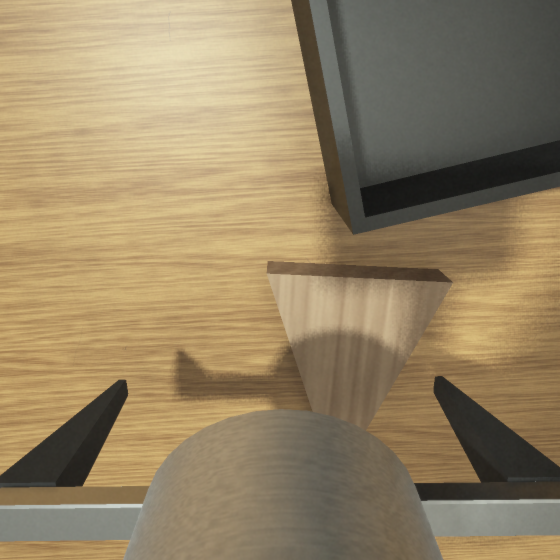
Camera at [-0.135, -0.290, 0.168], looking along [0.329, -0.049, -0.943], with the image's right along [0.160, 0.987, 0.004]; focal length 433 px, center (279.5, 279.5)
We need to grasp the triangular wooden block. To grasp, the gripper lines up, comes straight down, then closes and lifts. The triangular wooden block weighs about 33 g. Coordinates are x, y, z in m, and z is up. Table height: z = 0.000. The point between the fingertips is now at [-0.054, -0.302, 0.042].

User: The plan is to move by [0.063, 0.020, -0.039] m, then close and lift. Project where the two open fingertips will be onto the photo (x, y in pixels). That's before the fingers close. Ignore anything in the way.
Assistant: [232, 449] and [453, 446]

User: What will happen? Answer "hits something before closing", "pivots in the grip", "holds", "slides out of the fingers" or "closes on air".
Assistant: holds
